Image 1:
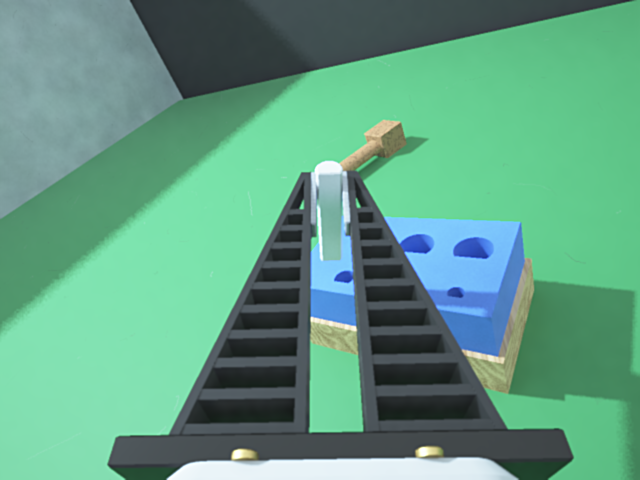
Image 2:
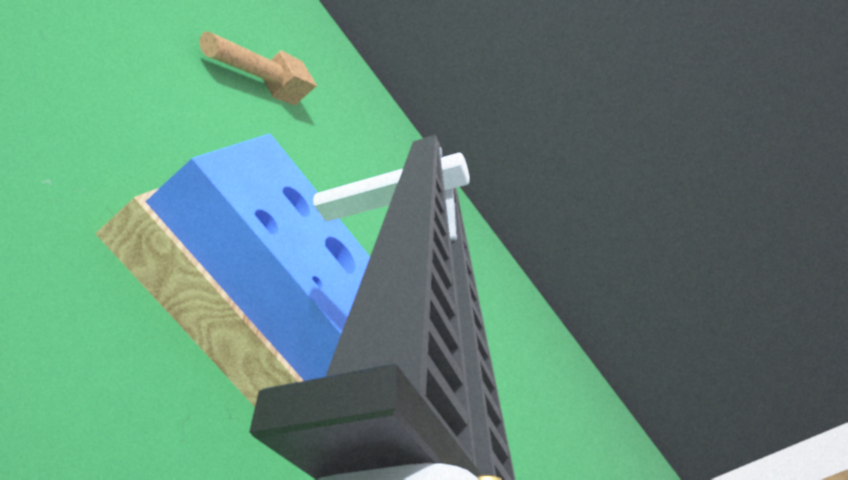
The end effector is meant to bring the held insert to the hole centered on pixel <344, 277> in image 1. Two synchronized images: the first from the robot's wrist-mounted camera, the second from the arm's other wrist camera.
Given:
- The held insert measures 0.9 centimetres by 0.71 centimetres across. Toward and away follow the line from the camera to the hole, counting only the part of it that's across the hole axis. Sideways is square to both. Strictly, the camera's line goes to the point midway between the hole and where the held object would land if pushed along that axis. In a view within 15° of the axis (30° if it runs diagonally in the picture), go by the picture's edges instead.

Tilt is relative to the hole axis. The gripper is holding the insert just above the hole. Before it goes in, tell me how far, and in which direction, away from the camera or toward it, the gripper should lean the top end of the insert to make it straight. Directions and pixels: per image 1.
15 degrees, away from the camera

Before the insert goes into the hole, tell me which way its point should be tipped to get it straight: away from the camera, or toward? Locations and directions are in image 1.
Toward

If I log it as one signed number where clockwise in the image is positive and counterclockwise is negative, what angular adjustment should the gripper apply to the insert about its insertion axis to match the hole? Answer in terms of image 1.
29°

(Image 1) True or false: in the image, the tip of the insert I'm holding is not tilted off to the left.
False

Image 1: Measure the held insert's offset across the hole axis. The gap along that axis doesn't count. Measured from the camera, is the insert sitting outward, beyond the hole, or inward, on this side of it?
Inward

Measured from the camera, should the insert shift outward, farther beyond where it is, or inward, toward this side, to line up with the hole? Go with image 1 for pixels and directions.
Outward

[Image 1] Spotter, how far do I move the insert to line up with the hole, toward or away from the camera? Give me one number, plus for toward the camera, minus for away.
-12.0 mm
